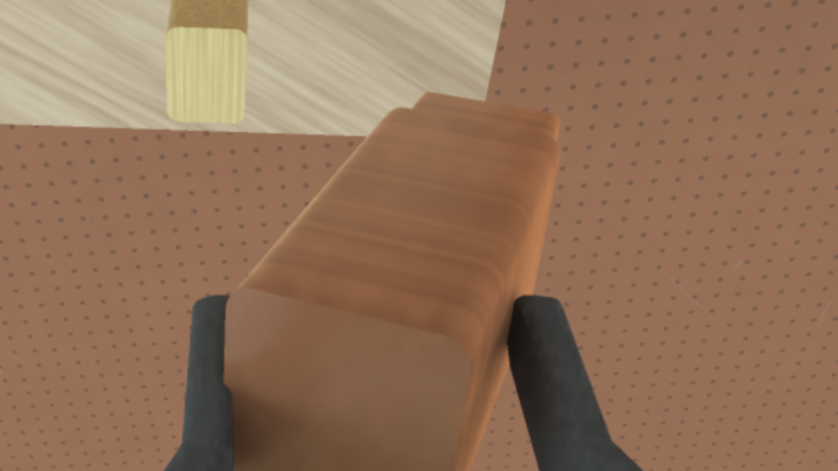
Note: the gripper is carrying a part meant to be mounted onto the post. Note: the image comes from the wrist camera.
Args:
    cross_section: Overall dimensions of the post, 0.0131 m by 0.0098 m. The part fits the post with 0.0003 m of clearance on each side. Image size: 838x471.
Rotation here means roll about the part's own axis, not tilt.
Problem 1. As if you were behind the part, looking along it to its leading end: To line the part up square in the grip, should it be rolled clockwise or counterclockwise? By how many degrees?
2 deg counterclockwise
